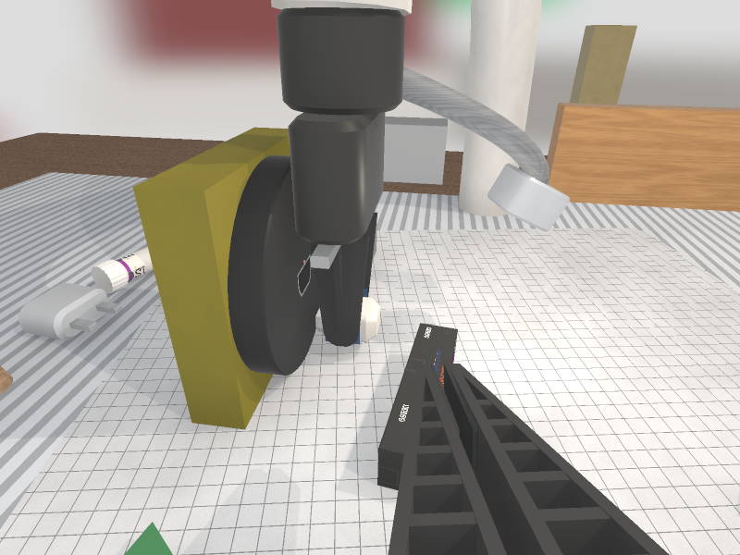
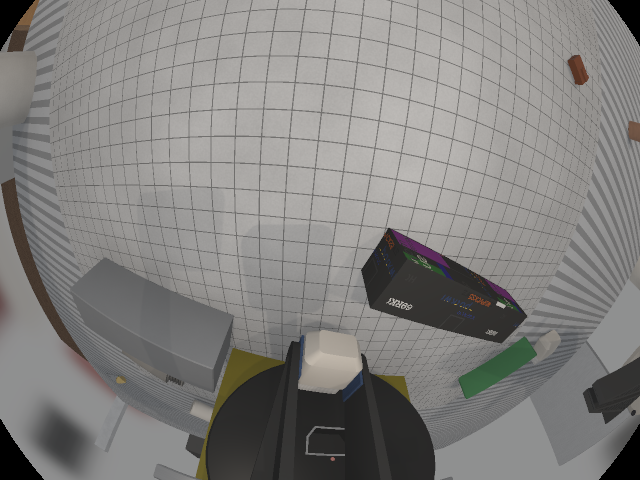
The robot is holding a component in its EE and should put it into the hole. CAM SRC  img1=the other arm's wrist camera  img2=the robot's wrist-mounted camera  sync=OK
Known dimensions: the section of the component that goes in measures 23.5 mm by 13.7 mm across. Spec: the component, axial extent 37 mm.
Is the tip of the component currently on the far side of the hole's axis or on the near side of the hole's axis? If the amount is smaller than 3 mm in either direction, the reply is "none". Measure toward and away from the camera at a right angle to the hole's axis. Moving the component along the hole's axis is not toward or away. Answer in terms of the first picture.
far side
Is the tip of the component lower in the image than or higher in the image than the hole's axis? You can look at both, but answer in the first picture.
lower
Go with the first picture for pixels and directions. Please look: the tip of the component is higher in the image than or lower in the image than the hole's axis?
lower
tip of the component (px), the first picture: (320, 315)
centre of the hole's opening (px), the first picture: (304, 276)
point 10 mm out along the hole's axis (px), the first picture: (321, 278)
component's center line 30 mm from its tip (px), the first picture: (366, 319)
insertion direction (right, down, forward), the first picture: [-0.99, -0.08, 0.12]
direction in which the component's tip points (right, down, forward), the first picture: [-0.99, -0.08, 0.12]
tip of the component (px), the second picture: (314, 380)
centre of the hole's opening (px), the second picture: (332, 441)
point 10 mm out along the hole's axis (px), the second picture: (339, 437)
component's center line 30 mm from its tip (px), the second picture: (333, 352)
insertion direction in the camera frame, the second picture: [-0.30, 0.85, 0.42]
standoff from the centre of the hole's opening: 0.0050 m
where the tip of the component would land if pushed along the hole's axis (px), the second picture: (311, 384)
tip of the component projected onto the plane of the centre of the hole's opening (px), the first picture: (312, 314)
